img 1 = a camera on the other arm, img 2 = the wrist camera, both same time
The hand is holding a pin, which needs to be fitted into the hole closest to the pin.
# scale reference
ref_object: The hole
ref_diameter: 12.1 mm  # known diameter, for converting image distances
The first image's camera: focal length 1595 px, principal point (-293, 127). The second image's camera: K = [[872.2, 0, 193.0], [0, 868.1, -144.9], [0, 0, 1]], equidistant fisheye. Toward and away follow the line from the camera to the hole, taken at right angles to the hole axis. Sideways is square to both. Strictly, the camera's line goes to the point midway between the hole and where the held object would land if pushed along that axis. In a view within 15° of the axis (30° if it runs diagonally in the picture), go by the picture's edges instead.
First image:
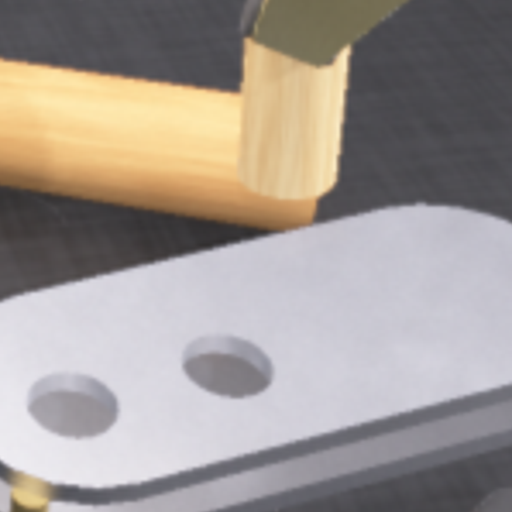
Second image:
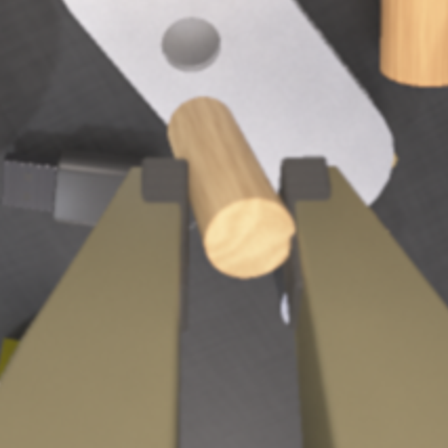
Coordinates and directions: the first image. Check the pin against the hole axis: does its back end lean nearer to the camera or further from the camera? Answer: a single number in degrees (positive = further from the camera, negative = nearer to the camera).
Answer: 5
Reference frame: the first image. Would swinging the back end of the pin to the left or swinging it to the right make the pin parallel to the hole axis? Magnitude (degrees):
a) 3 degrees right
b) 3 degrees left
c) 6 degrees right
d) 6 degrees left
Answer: c
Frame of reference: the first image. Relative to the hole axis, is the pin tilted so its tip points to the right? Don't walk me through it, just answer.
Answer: Yes
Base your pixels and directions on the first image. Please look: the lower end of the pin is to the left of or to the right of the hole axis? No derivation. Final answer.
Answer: Right
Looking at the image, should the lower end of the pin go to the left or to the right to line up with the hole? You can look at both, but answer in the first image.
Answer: Left
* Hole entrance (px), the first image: (227, 365)
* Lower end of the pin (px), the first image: (285, 174)
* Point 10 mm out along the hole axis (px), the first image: (238, 310)
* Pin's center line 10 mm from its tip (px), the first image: (291, 102)
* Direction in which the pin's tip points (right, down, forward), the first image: [0.11, 0.86, 0.49]
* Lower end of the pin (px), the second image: (201, 127)
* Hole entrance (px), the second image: (191, 45)
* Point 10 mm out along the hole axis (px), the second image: (194, 63)
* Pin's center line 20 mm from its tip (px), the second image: (222, 175)
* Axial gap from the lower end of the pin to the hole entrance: 33.2 mm
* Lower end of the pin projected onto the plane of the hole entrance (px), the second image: (190, 55)
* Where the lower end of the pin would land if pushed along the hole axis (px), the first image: (244, 369)
